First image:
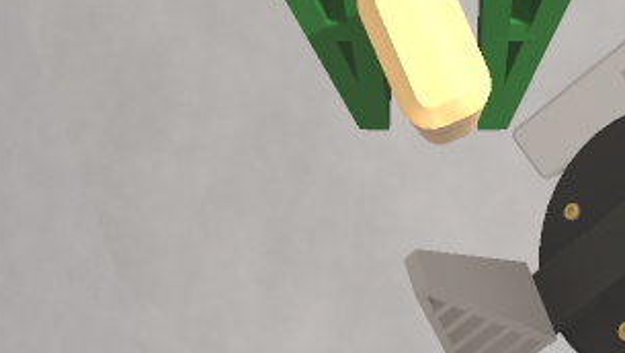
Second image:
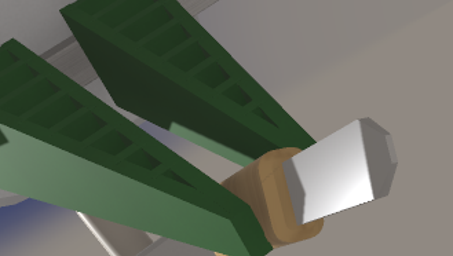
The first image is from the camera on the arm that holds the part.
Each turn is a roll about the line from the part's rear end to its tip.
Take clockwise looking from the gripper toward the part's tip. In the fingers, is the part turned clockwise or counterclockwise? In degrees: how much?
counterclockwise, 23°
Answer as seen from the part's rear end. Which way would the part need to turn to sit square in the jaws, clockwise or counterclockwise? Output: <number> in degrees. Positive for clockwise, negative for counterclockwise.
23
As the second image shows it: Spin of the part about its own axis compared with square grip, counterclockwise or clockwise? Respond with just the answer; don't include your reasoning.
clockwise
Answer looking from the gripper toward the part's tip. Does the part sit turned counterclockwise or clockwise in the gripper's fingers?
counterclockwise
